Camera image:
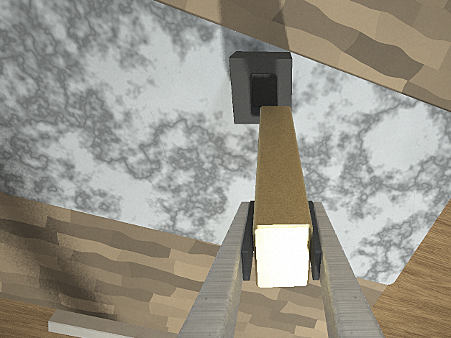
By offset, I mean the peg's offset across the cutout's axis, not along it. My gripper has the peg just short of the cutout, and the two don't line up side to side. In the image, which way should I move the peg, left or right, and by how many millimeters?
Left, 9.0 mm

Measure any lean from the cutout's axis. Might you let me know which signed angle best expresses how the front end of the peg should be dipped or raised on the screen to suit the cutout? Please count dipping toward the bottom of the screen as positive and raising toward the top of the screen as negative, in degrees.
+4°

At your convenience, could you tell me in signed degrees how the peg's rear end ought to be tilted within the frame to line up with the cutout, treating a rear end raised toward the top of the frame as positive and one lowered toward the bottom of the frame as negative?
+4°

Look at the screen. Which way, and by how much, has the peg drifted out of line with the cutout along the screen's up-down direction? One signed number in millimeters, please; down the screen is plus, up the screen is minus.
+11.3 mm
